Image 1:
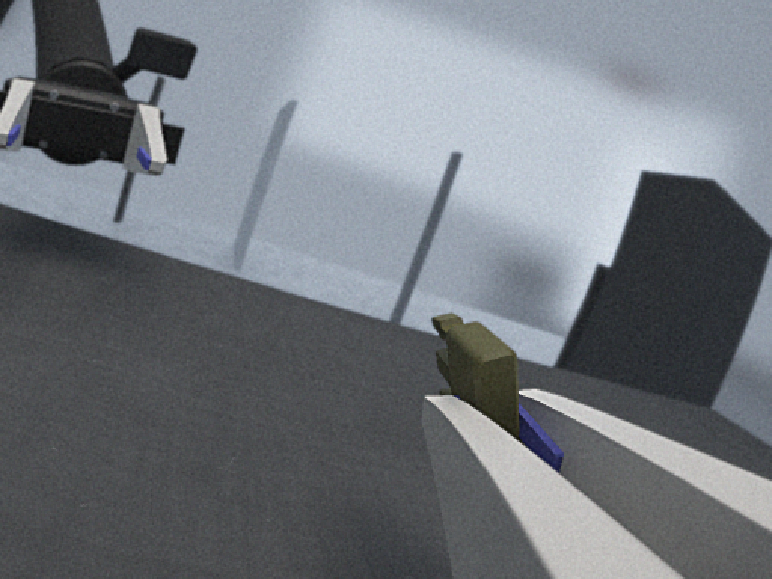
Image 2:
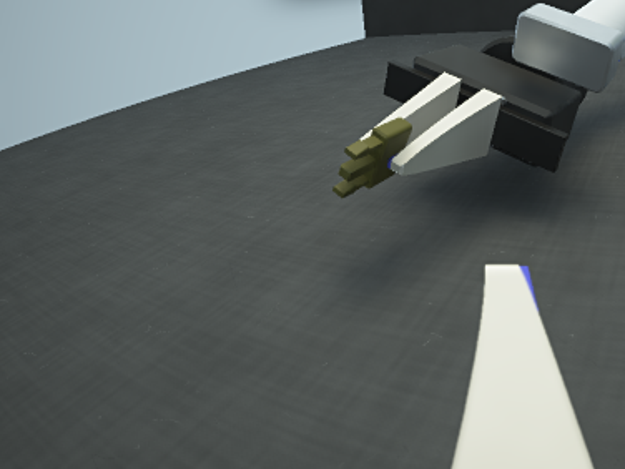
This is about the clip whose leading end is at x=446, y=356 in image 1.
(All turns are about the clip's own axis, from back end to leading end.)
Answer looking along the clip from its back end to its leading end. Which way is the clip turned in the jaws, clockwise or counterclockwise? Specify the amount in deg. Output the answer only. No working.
Counterclockwise, 11°
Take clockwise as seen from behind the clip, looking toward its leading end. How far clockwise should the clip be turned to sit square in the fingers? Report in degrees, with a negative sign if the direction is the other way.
11
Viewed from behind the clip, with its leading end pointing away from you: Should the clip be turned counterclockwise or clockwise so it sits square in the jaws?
Clockwise
